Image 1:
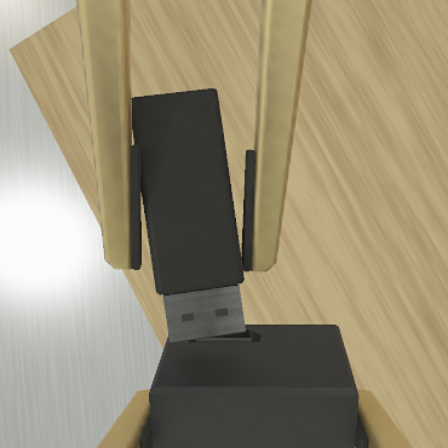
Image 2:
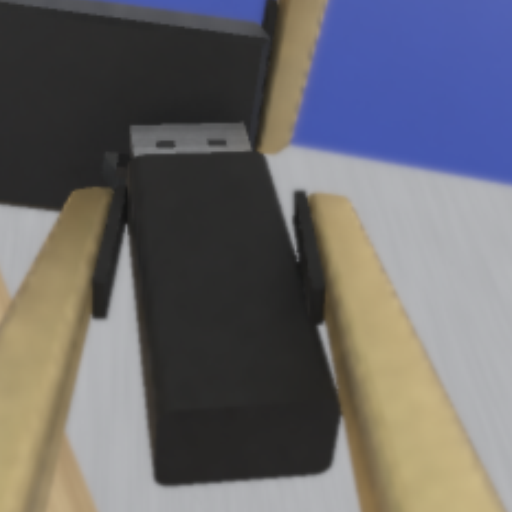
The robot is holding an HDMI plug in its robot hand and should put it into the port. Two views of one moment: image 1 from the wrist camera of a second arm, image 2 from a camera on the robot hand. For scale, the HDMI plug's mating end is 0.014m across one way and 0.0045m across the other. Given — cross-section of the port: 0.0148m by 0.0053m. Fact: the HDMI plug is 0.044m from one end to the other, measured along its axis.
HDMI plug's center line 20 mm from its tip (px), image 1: x=192, y=230

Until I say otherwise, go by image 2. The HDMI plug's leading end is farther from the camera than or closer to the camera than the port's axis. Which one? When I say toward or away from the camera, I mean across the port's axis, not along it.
Closer

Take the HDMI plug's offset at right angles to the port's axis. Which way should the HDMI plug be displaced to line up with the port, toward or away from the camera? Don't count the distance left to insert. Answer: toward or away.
away

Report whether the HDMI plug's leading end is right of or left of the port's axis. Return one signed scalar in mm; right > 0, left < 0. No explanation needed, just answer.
4

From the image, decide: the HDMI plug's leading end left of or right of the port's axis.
Right
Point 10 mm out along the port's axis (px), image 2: x=159, y=204
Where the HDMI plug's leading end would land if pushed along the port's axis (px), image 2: x=185, y=131
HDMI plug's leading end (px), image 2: x=186, y=137
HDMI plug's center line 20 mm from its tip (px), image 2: x=208, y=249

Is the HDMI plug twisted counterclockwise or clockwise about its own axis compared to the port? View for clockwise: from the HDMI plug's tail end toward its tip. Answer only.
Counterclockwise

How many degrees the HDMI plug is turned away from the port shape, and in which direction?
7° counterclockwise
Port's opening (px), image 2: x=159, y=179
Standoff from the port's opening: 3 mm

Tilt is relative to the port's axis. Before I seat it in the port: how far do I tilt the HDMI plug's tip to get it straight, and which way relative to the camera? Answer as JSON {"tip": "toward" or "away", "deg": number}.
{"tip": "away", "deg": 22}

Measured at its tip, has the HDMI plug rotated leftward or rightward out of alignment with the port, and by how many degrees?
Leftward, 4°

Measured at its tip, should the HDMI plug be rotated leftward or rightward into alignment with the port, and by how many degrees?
Rightward, 4°
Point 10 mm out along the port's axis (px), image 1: x=222, y=289
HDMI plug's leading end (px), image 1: x=208, y=336
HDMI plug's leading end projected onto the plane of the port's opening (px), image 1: x=208, y=351
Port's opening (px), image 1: x=223, y=335

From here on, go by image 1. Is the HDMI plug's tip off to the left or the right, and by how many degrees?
The right, 6°

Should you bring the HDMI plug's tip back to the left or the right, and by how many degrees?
The left, 6°

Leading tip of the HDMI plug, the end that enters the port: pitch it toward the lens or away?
Away

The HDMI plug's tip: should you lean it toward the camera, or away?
away

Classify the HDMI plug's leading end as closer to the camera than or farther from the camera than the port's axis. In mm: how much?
6 mm closer
